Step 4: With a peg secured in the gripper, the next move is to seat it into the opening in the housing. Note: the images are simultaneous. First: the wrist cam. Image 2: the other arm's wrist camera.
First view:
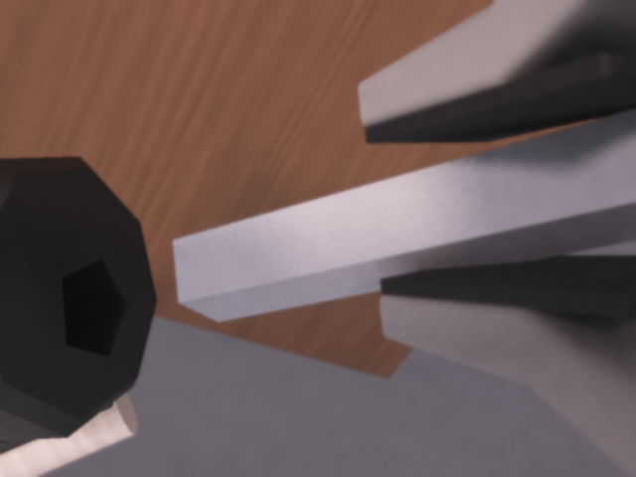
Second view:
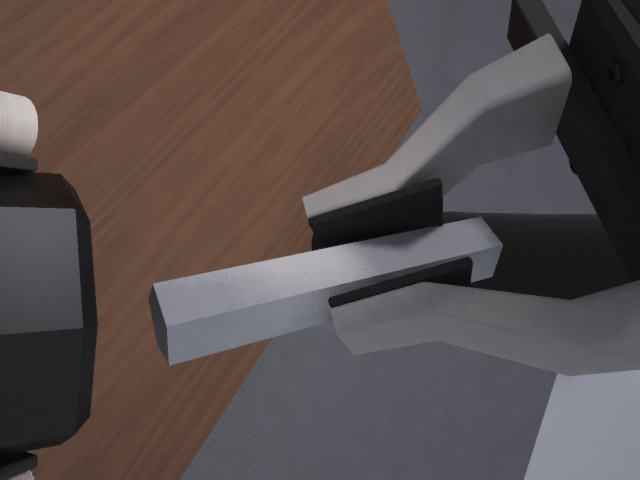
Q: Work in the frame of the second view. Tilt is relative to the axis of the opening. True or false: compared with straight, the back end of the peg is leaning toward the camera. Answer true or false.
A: true
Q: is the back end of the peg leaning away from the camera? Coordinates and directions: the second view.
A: no
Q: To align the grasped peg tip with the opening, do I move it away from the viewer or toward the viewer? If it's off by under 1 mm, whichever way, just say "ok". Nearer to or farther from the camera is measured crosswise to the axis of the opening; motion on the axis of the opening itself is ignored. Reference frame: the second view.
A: Toward
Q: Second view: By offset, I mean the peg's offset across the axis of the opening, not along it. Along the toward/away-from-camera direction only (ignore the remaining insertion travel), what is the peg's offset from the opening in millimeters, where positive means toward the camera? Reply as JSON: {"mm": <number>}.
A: {"mm": -8}
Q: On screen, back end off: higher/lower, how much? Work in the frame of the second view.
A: Higher, 9°
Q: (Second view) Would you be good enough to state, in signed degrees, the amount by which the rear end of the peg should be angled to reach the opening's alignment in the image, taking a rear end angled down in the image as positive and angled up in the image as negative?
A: +9°
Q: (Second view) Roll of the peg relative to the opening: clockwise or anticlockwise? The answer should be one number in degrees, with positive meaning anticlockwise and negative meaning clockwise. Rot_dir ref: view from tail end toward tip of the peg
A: -5
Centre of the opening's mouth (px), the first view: (95, 308)
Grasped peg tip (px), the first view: (203, 274)
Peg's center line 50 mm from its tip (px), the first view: (529, 194)
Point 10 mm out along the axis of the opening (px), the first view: (151, 302)
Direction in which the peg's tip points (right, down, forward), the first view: [-0.89, 0.22, 0.40]
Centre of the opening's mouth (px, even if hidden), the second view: (75, 332)
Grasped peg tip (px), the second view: (158, 324)
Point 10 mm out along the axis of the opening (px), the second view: (138, 326)
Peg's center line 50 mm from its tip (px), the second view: (377, 271)
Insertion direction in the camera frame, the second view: [-0.84, 0.00, -0.54]
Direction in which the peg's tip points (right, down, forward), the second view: [-0.88, 0.17, -0.45]
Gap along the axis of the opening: 16 mm
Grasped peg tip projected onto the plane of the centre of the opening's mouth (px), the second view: (68, 331)
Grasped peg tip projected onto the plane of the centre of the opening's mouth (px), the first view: (119, 284)
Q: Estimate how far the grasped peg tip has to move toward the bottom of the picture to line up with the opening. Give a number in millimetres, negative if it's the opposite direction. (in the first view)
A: 3
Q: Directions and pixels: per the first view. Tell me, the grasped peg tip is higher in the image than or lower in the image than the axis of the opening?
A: Higher
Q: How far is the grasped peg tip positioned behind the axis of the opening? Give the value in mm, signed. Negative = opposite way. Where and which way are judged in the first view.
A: 7
